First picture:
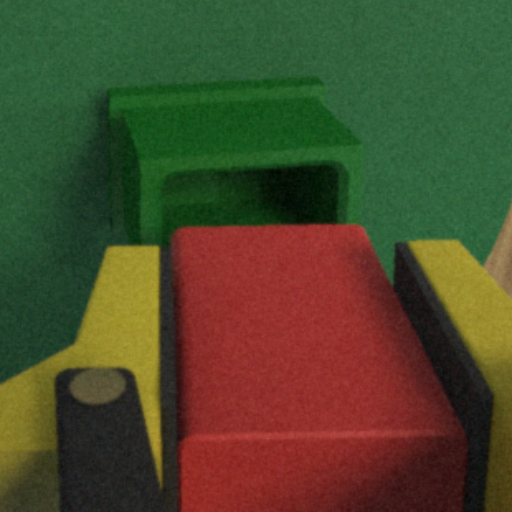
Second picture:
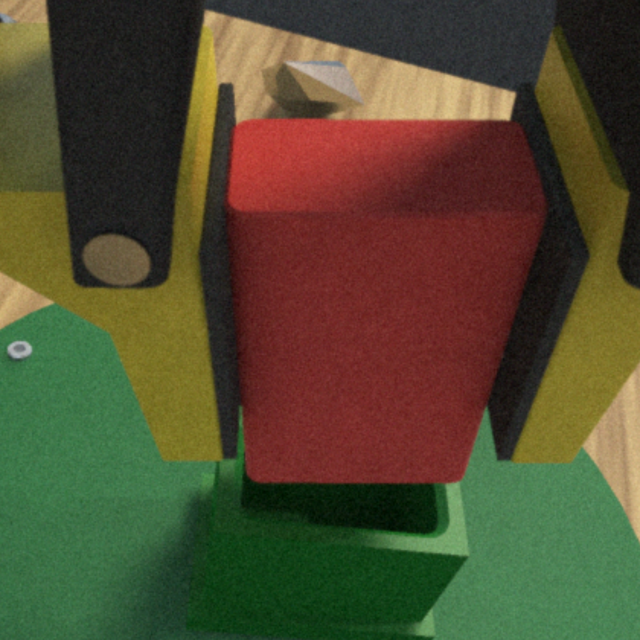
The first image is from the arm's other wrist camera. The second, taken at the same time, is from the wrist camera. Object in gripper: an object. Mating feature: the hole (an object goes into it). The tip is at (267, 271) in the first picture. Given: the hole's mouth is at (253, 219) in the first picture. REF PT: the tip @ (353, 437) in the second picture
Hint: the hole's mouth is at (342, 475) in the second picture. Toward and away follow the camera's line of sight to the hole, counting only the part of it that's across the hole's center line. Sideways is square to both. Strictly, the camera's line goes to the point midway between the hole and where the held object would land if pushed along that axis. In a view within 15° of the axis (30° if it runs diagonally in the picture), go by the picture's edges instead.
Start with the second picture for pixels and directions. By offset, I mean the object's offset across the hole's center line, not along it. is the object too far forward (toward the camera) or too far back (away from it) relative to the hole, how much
too far forward, 2.1 mm
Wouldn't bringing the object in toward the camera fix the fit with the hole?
No
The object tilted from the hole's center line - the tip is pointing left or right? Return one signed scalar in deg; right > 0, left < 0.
8
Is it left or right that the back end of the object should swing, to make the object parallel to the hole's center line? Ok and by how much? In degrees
right, 8°
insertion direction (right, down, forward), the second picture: [-0.15, 0.60, 0.78]
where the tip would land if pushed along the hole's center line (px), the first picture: (246, 231)
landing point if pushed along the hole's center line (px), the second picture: (335, 486)
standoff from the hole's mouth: 11.3 mm
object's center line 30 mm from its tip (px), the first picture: (305, 428)
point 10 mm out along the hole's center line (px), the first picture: (272, 252)
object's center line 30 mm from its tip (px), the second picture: (373, 247)
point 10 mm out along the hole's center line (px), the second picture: (358, 432)
